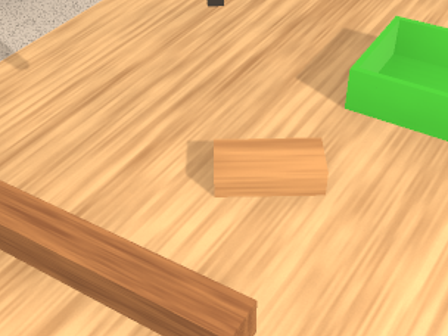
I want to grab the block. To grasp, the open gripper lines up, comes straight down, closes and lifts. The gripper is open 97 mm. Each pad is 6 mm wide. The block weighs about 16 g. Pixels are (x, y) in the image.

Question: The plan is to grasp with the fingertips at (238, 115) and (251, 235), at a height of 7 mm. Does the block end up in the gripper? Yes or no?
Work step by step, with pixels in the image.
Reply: Way in: clear.
The fingers overlap it by 9 mm from their tips.
Width at the pads: 28 mm
Once gripped, the pads press on it head-on.
Weight: about 16 g
Center of mass: (268, 166), 13 mm horizontally from the middle of where it's gripped
The pads can hold that.
Answer: Yes
